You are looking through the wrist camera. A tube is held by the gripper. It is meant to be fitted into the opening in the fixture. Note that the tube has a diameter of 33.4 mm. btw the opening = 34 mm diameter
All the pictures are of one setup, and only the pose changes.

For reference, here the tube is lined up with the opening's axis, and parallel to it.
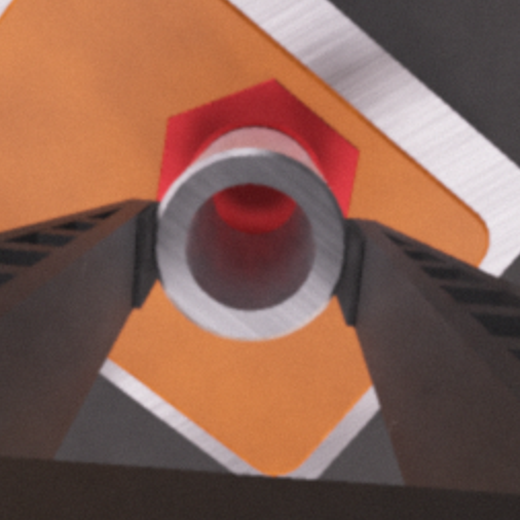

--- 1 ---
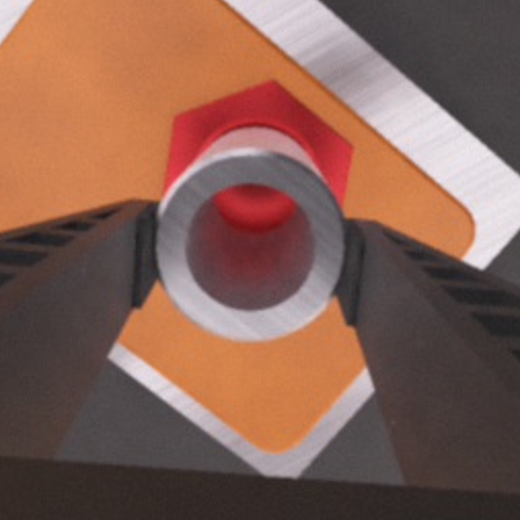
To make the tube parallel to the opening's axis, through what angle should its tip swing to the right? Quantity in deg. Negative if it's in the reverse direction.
0
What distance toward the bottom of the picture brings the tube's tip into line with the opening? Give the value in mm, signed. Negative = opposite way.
0
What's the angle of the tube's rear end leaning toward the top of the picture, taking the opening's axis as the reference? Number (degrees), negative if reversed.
0
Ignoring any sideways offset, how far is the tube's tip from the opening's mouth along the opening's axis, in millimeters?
Hard to tell when looking along the axis: probably 17 to 39 mm. A look from the side would help.

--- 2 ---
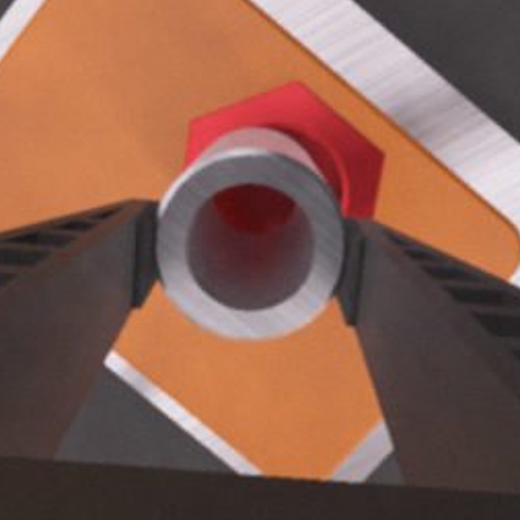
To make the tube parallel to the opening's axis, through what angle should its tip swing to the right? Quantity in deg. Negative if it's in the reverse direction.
+5
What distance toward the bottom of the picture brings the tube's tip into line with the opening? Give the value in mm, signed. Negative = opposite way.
0
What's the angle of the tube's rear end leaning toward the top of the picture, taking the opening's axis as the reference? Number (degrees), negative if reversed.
-2
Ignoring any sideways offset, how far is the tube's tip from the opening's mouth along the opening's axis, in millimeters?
Hard to tell when looking along the axis: probably 0 to 20 mm. A look from the side would help.
